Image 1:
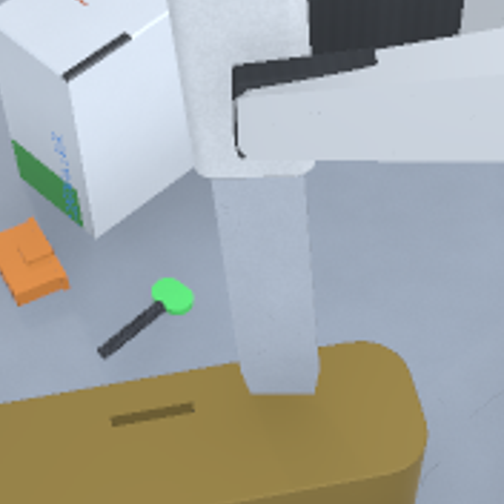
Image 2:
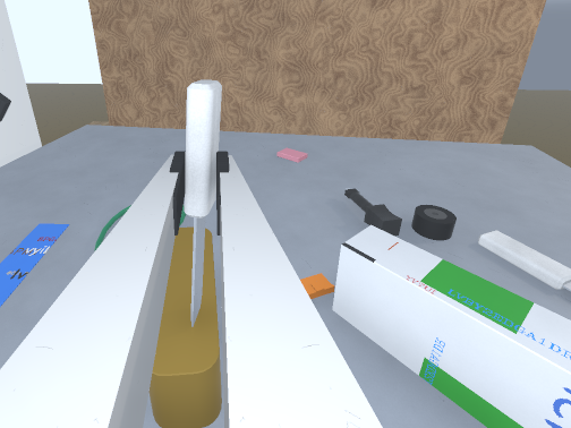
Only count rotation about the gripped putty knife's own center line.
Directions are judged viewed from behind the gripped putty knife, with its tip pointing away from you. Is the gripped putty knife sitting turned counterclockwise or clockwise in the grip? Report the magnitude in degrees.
Clockwise, 13.0 degrees
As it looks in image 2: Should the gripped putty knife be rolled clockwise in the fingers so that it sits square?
No
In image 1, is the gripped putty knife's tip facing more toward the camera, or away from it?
Away
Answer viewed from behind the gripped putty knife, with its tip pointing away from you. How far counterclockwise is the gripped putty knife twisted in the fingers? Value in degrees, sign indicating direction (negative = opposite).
-13.0
